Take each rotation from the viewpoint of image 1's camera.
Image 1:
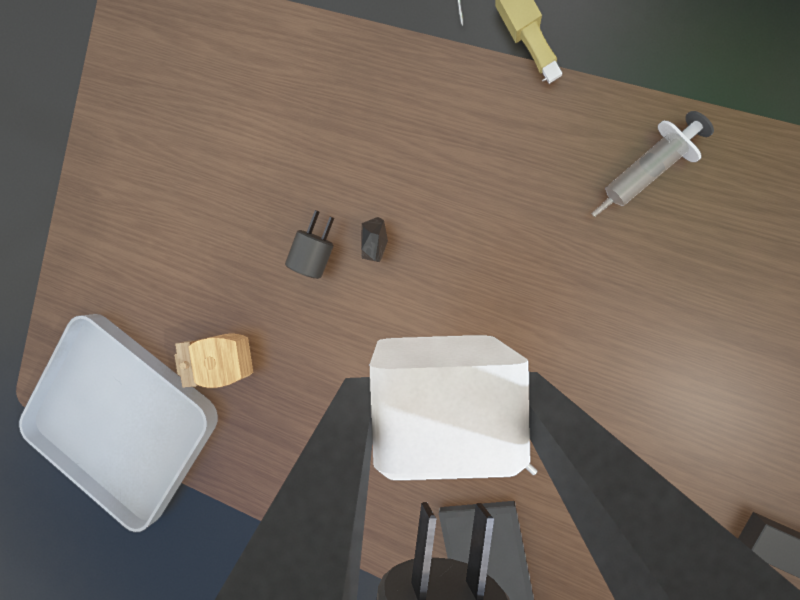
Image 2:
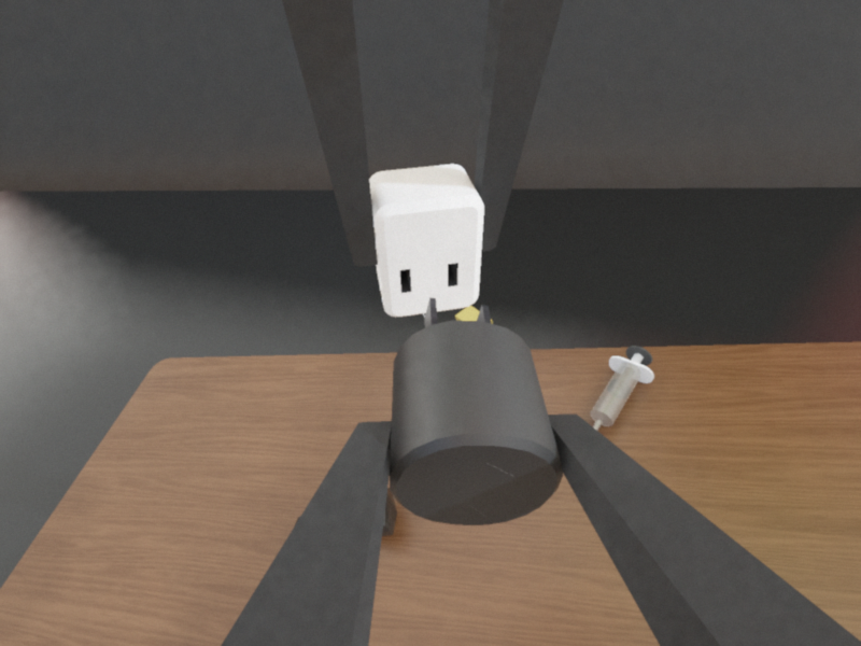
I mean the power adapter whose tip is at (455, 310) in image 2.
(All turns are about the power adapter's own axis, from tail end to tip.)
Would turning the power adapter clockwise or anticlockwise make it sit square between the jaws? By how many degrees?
clockwise, 13°
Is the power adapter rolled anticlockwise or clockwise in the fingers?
anticlockwise
